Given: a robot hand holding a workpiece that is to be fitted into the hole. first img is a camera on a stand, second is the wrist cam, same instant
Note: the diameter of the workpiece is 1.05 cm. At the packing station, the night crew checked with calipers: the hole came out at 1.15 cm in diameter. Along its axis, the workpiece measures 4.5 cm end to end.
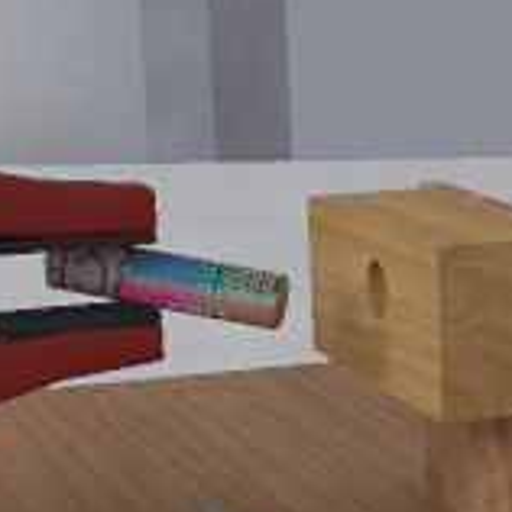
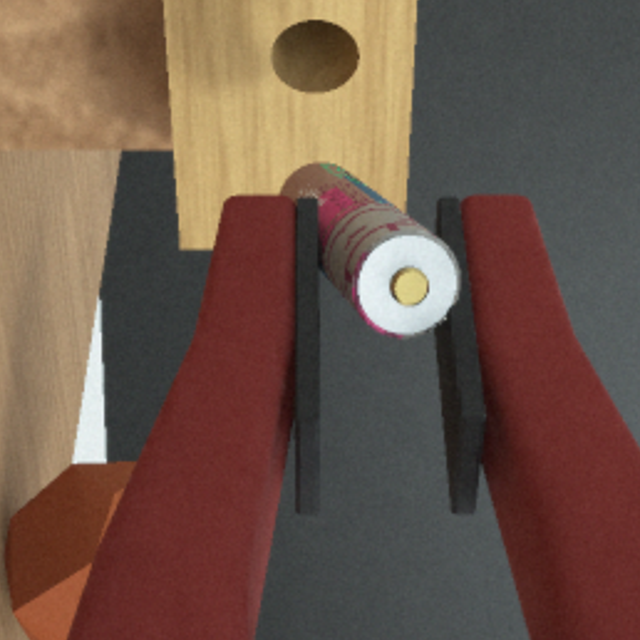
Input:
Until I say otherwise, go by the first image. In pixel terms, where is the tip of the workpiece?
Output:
[282, 302]

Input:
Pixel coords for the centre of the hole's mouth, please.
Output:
[377, 289]

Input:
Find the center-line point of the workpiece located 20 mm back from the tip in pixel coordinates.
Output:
[177, 283]

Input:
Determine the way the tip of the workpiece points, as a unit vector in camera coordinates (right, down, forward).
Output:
[0.98, 0.19, -0.11]

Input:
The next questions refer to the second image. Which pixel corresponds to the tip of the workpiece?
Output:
[319, 204]

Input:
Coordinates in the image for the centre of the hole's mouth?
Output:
[315, 57]

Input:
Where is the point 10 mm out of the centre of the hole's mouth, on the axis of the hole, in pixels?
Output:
[315, 103]

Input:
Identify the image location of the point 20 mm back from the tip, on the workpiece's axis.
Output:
[353, 235]

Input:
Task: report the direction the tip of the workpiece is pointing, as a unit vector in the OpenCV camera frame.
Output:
[-0.18, -0.17, 0.97]

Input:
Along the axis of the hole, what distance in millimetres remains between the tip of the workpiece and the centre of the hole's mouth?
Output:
20.9 mm

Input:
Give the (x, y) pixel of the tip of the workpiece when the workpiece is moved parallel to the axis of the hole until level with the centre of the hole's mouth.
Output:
[318, 102]

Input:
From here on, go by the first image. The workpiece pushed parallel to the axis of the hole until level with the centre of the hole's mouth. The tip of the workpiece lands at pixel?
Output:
[389, 293]

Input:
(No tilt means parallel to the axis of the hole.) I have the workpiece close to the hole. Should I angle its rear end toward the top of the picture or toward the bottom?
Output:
Bottom

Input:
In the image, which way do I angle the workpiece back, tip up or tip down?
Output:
Tip up

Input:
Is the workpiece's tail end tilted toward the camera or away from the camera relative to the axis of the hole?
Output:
Away

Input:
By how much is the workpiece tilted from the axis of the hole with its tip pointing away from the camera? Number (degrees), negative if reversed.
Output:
-28

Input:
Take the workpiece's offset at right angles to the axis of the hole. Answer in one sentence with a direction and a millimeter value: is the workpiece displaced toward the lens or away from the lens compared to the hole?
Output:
It is displaced 7.2 mm toward the lens.

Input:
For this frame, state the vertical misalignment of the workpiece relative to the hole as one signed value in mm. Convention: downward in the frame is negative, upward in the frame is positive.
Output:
-0.9 mm
